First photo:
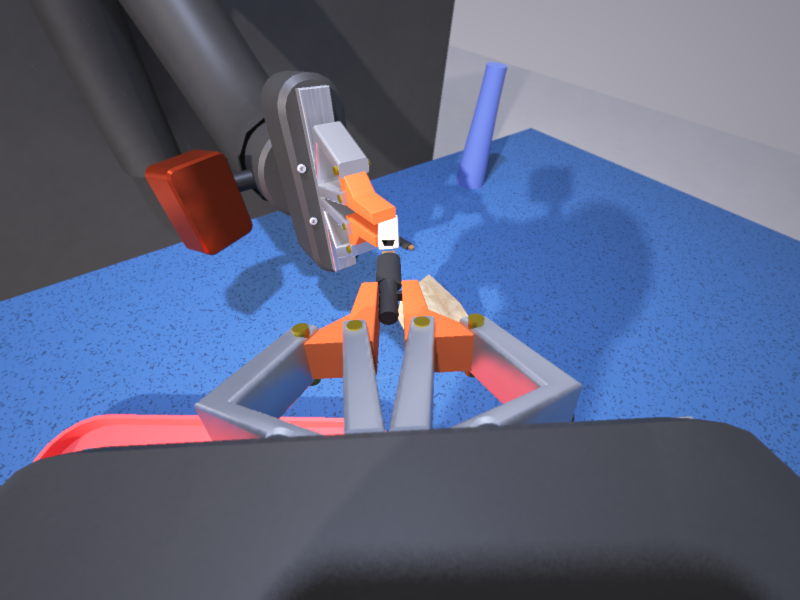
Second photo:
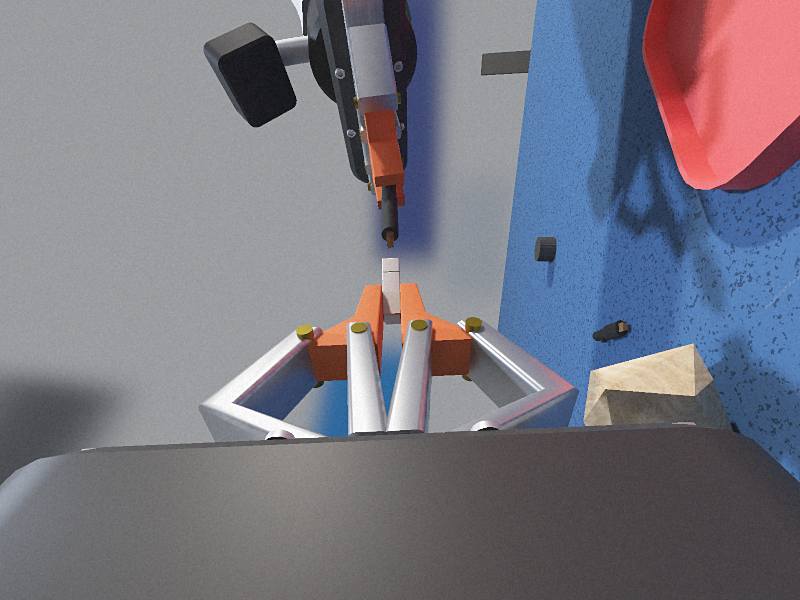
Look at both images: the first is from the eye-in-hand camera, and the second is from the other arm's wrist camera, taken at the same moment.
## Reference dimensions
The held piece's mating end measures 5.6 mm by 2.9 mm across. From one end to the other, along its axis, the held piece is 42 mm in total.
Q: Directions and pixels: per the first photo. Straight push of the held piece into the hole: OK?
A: Yes. It's lined up and straight, so slide it straight in.
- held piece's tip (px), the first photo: (388, 253)
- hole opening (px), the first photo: (388, 243)
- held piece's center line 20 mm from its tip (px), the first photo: (388, 279)
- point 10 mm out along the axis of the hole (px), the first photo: (388, 254)
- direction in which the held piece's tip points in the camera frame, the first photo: [-0.03, -0.61, 0.79]
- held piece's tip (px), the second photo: (390, 244)
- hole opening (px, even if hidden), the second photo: (391, 264)
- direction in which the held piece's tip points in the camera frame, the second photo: [0.03, 0.88, -0.47]
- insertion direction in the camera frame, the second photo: [0.04, 0.88, -0.47]
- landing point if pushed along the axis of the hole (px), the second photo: (390, 264)
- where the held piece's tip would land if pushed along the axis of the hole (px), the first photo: (388, 243)
